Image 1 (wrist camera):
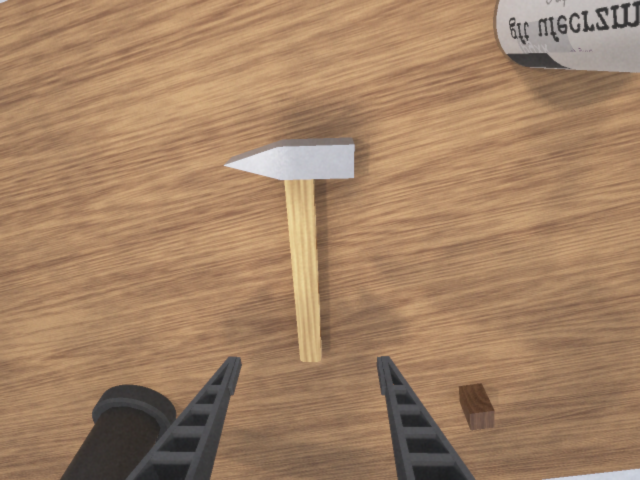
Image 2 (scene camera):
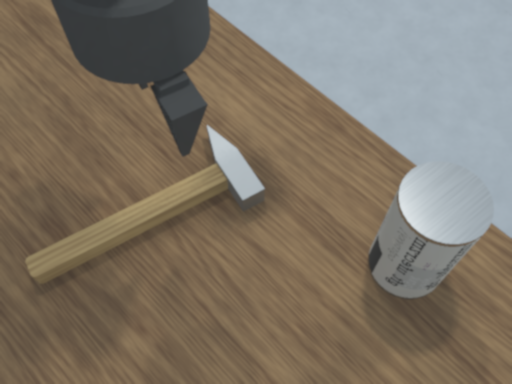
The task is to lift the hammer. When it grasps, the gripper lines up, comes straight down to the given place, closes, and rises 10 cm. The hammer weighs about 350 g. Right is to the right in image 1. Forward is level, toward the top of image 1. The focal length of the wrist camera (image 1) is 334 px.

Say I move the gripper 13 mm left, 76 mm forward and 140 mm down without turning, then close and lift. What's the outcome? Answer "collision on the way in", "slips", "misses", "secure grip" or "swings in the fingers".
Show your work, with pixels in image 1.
Open fingertips: (254, 131) and (341, 129)
Their height above the table: 6 mm
Way in: clear.
Between the pads: nothing. They close 4 mm to the side of it.
Answer: misses

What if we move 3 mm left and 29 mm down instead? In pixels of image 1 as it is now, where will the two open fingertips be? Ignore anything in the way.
(247, 317) and (363, 317)

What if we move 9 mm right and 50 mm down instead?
(275, 293) and (380, 292)

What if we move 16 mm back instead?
(245, 383) and (374, 383)

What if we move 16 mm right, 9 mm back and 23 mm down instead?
(283, 339) and (400, 339)

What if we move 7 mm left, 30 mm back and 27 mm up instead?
(219, 459) and (363, 460)

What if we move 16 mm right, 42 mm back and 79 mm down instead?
(293, 315) and (379, 315)

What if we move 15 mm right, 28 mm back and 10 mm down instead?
(279, 383) and (398, 383)

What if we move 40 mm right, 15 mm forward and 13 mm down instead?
(328, 317) and (461, 316)
